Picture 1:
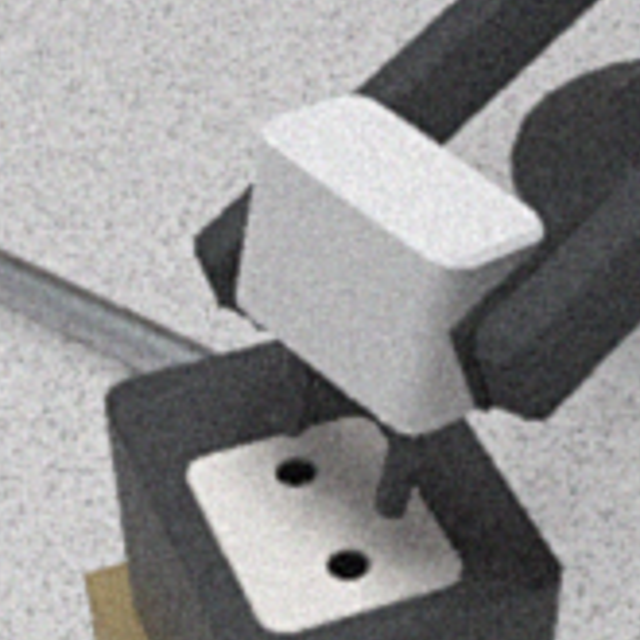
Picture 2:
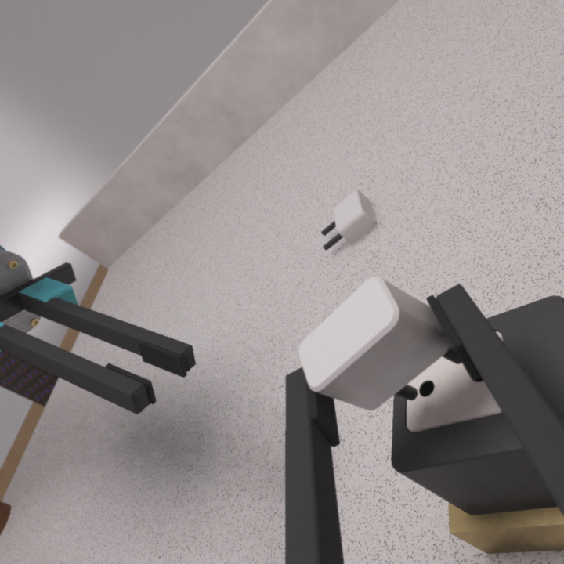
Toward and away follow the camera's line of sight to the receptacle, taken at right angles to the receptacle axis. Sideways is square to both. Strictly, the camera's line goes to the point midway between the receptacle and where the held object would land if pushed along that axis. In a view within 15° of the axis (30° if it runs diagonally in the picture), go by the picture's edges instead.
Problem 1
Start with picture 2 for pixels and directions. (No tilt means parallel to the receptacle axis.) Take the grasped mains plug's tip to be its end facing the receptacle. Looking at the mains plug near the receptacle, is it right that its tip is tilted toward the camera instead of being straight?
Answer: No
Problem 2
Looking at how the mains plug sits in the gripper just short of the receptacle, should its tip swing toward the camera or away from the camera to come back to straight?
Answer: Its tip should swing 8° toward the camera.
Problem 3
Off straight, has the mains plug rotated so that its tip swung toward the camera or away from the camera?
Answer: Away from the camera
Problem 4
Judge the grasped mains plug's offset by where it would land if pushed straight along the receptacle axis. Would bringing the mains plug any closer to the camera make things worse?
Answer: Yes
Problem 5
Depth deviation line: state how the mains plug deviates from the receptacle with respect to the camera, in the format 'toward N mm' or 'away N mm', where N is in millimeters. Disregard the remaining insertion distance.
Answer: toward 1.2 mm
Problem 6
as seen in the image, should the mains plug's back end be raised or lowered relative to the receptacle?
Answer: it should be raised.
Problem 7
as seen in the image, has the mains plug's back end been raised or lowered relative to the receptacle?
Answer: it's been lowered.
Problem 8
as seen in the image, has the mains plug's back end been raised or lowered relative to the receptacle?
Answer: it's been lowered.
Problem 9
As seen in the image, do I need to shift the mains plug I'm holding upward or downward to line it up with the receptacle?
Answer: upward
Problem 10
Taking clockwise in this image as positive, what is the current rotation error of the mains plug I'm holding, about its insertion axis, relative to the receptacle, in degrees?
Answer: -22°
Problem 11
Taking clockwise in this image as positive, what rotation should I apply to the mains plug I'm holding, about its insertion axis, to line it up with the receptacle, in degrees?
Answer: +22°
